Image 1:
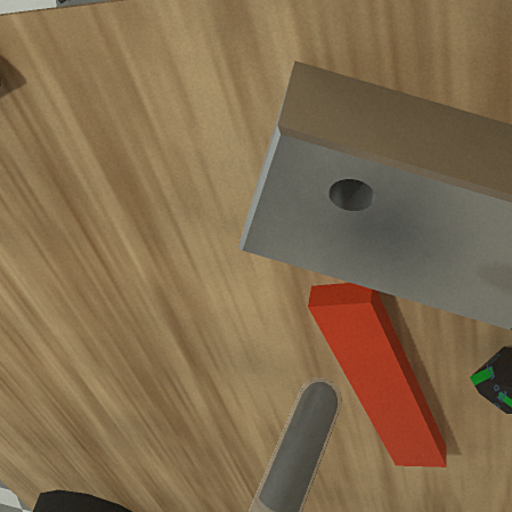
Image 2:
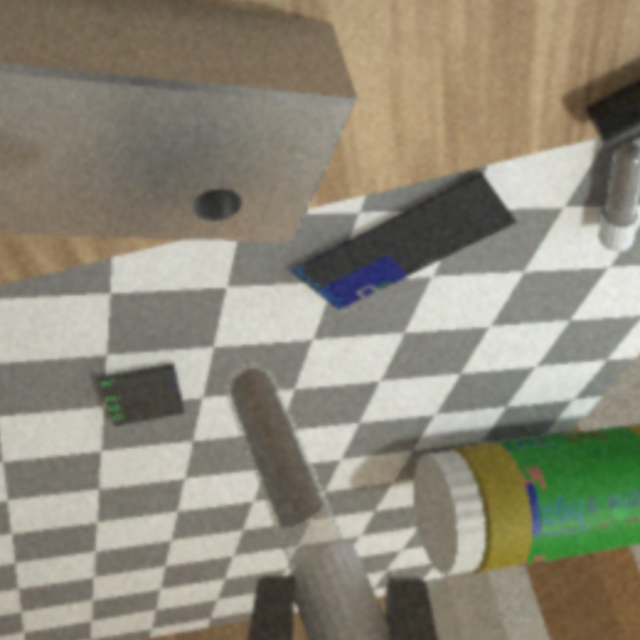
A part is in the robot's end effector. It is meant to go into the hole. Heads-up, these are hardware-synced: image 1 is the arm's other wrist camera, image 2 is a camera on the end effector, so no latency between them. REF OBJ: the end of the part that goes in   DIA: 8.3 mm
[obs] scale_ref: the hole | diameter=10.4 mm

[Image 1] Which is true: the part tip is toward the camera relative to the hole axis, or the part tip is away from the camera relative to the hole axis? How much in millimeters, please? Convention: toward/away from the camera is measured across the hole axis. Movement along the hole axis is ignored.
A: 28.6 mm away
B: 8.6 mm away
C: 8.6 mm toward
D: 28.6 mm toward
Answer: B
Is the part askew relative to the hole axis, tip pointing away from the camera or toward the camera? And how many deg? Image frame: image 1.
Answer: Toward, 0.3°
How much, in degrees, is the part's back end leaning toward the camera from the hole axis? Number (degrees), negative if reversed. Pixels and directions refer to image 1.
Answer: -0.3
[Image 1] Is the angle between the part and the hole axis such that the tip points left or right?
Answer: Right
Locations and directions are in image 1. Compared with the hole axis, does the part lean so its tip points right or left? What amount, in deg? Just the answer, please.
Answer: Right, 12.6°
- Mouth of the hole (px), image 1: (351, 195)
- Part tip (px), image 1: (327, 382)
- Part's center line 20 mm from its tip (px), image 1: (288, 478)
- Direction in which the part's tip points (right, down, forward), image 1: [0.42, -0.64, 0.65]
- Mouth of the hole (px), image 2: (217, 205)
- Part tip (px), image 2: (243, 368)
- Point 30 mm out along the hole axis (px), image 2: (234, 330)
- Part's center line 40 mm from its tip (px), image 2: (344, 621)
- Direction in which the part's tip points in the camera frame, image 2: [-0.42, -0.65, 0.63]
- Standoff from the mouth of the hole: 42.5 mm
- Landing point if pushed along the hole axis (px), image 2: (216, 178)
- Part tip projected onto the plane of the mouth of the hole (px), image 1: (349, 220)
